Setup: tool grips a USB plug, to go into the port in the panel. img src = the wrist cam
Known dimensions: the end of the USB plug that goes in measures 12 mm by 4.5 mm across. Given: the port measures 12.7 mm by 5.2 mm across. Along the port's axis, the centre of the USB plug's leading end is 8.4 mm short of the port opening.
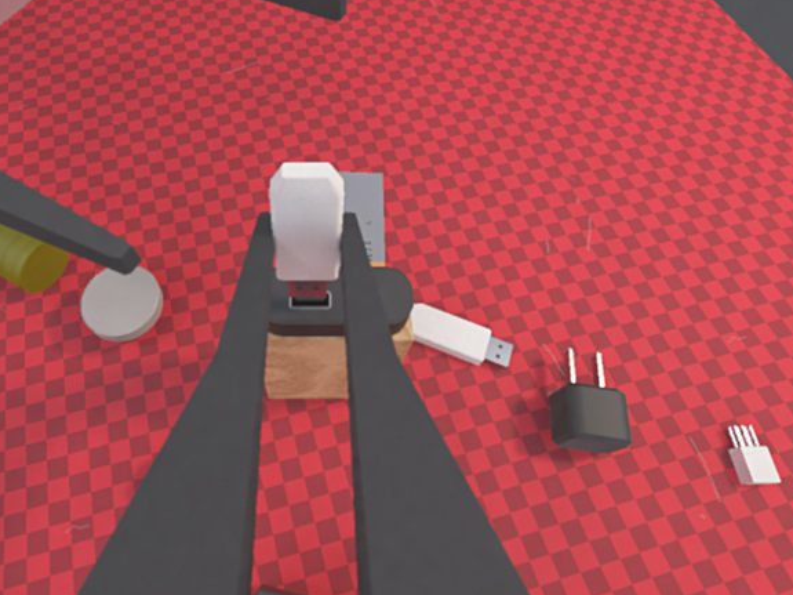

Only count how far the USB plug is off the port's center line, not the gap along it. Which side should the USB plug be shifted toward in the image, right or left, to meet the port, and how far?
Right, 0.9 mm
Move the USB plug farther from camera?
Yes
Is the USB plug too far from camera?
No
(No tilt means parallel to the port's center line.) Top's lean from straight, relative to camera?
8° away from the camera.
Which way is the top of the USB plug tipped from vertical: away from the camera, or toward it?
away
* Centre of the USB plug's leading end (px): [307, 291]
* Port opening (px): [310, 300]
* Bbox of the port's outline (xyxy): [290, 292, 329, 307]
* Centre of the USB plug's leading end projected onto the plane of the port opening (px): [307, 302]
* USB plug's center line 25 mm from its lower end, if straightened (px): [307, 254]
